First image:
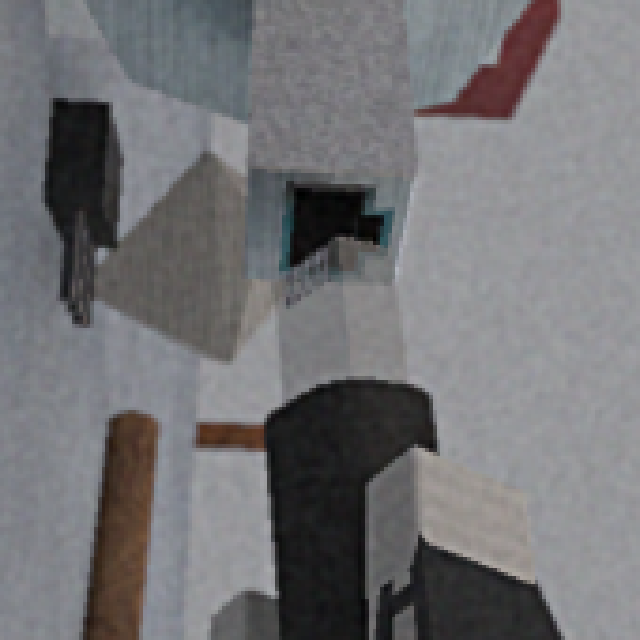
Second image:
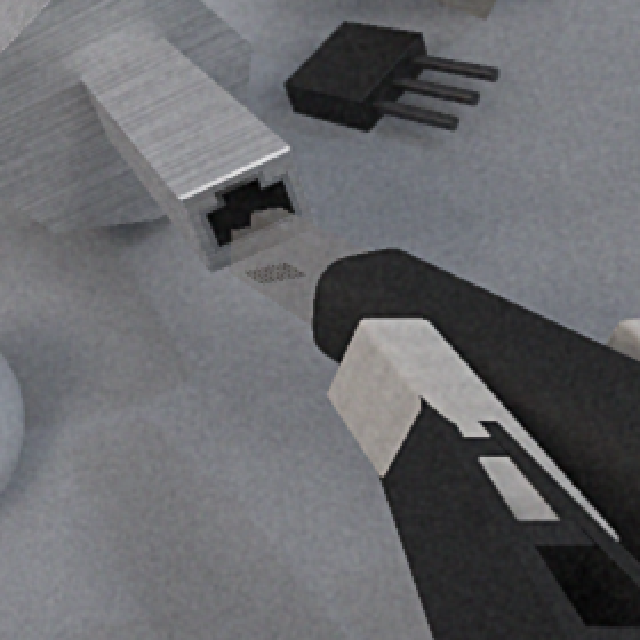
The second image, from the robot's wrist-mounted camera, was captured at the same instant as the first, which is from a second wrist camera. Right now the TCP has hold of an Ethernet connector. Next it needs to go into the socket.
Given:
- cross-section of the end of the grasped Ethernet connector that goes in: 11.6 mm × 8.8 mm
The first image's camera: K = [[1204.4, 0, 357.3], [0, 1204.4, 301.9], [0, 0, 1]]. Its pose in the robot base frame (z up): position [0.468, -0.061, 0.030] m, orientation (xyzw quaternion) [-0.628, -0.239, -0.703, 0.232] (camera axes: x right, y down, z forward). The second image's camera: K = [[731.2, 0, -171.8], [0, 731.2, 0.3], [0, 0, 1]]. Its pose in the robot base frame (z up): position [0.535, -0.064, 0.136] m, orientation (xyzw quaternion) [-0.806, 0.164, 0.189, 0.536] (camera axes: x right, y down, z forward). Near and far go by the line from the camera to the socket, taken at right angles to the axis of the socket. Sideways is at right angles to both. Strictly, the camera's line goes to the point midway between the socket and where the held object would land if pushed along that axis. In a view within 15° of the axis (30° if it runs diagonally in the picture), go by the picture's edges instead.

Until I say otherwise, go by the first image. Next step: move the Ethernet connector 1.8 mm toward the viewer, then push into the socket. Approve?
No. That move goes the wrong way. Swing the Ethernet connector's tail end 5 deg to the left and 16 deg toward the viewer, pivoting on its tip. Roll it 29 deg anticlockwise, as seen from its tail end. Move the Ethernet connector 1.8 mm away from the viewer. Then push it straight in.
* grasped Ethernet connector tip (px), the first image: [330, 264]
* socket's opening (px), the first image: [326, 230]
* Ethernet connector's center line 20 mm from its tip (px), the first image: [351, 455]
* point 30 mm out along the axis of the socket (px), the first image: [329, 478]
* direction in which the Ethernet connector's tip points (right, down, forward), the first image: [-0.11, -0.92, 0.38]
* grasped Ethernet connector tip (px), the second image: [262, 244]
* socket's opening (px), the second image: [250, 213]
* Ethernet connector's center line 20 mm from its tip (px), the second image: [399, 321]
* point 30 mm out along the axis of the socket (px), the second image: [405, 379]
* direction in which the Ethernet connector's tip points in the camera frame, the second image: [-0.24, -0.14, 0.96]
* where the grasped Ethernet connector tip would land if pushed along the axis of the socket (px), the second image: [238, 217]
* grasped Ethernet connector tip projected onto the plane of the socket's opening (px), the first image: [330, 219]
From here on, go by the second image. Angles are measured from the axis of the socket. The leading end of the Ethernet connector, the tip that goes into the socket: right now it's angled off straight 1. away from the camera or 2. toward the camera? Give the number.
1
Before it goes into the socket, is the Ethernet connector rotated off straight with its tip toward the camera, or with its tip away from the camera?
It's rotated with its tip away from the camera.
